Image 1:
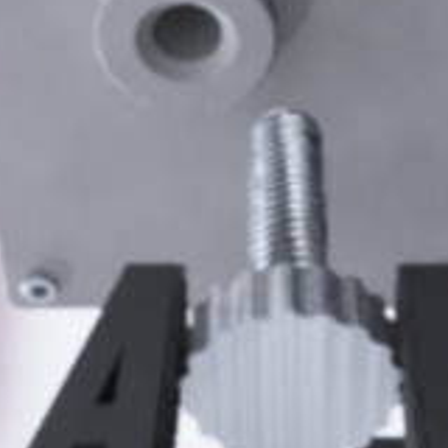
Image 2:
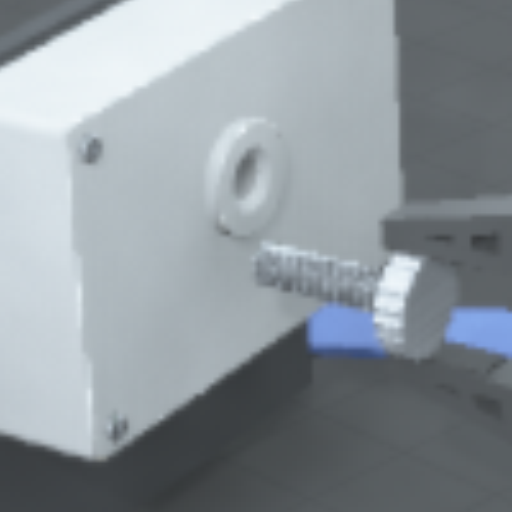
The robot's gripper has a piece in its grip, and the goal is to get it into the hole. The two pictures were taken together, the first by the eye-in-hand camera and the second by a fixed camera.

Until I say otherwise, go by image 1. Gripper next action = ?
Move the piece 12.2 mm left and 6.7 mm closer to the camera. Then push it straight in.
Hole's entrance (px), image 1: (186, 41)
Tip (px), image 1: (286, 134)
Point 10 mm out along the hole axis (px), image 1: (178, 95)
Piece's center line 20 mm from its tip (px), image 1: (289, 265)
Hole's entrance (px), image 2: (252, 179)
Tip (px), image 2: (263, 263)
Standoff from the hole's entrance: 7.1 mm
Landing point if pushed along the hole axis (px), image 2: (231, 255)
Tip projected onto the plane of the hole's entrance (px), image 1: (286, 95)

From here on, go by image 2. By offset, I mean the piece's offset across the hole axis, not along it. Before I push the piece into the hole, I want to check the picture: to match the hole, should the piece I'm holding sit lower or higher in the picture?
higher

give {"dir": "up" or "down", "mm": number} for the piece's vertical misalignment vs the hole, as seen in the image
{"dir": "down", "mm": 13.9}

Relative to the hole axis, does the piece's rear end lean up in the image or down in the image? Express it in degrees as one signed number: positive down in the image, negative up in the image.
0.4
